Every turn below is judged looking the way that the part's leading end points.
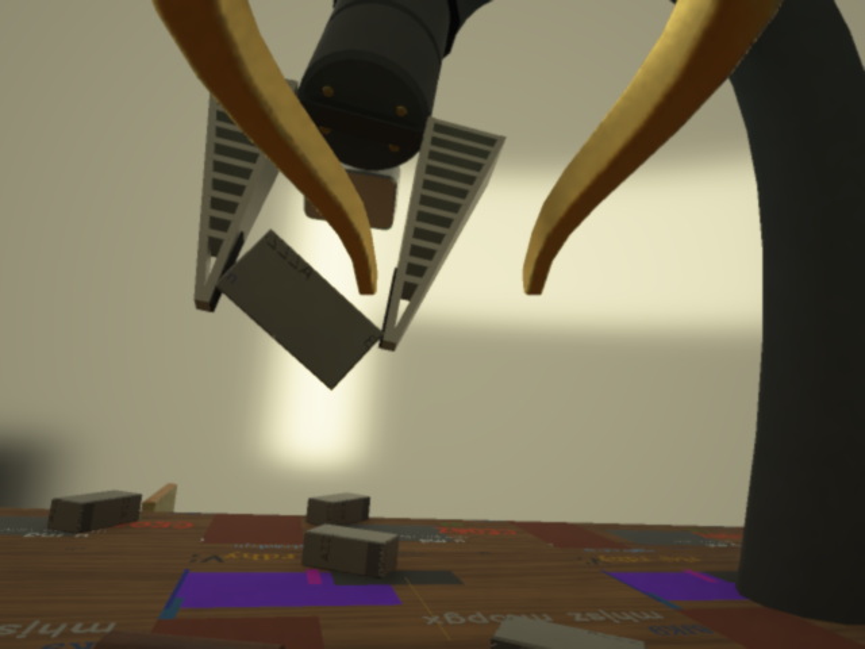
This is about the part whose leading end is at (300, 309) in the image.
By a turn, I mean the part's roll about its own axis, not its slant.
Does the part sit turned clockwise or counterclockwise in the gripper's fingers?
Counterclockwise
